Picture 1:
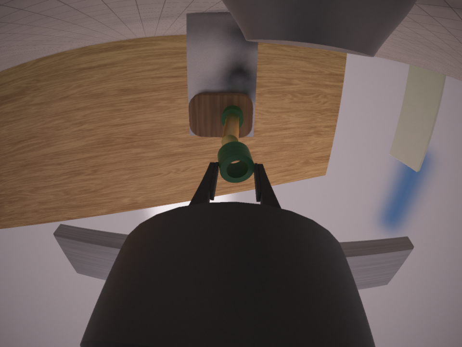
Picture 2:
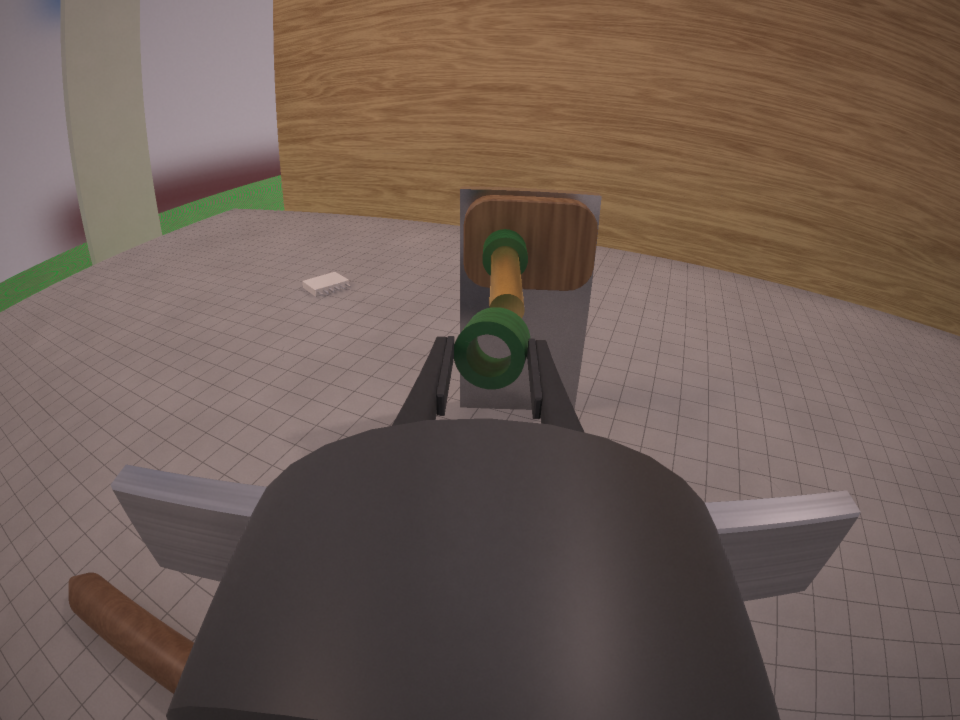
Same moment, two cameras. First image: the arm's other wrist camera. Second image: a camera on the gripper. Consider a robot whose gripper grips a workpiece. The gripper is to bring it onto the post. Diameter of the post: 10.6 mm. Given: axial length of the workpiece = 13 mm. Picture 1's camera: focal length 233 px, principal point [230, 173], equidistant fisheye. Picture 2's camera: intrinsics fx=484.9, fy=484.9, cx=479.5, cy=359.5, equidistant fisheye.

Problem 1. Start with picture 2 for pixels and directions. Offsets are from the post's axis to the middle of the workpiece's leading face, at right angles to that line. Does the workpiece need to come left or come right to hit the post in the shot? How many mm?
Right, 2.7 mm

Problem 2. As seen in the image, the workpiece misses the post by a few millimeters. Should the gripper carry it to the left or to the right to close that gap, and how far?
To the right, 2.7 mm

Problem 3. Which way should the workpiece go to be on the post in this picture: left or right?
right

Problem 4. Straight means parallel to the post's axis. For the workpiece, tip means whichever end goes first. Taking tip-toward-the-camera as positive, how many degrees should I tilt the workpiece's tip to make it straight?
9 degrees

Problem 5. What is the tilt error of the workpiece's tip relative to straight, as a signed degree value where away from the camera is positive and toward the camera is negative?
+9°

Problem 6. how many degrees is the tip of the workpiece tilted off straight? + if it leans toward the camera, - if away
-9°

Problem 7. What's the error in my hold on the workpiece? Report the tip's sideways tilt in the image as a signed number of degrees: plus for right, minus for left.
10°

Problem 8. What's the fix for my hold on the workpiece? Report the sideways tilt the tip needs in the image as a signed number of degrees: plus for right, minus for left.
-10°

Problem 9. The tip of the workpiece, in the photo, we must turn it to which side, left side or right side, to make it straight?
left
